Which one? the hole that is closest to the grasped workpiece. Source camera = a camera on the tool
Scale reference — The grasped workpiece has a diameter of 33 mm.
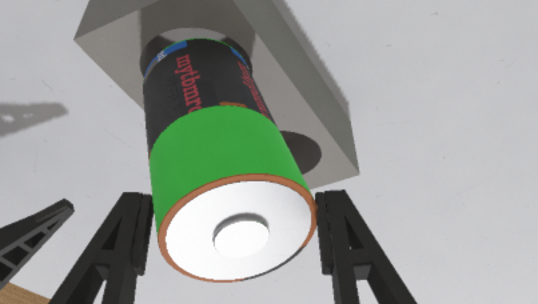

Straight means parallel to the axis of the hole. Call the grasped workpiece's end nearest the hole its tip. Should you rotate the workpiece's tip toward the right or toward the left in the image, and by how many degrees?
Toward the right, 11°
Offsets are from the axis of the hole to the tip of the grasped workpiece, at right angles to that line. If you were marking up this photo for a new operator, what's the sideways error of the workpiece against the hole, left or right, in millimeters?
Right, 1.0 mm
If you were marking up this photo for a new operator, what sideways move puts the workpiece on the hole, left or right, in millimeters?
Left, 1.0 mm
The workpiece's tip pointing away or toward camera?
away
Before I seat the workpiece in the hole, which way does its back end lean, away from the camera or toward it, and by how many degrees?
Toward the camera, by 19 degrees.
